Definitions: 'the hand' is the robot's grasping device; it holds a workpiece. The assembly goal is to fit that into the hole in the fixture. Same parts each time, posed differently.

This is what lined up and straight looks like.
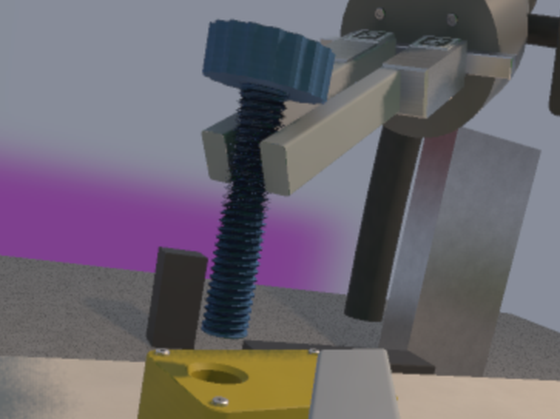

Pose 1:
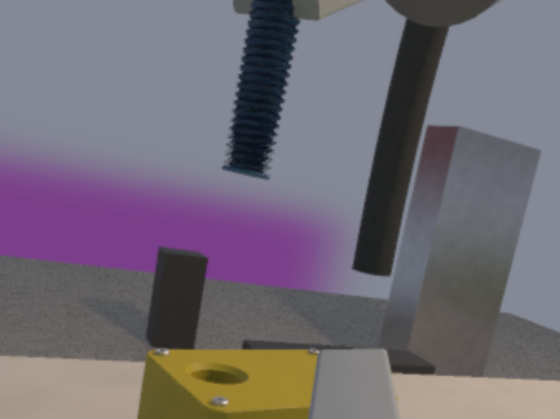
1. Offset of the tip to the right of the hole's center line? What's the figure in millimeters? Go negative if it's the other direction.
-1.6
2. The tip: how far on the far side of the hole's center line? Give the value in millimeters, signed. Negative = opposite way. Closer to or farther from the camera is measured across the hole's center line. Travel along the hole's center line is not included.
+1.3
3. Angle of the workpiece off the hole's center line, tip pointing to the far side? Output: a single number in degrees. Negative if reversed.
-2
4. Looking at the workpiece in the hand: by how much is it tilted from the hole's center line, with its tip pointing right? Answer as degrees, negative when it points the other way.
-1
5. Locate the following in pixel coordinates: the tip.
(245, 174)
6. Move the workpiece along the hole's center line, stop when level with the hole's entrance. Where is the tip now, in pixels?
(212, 371)
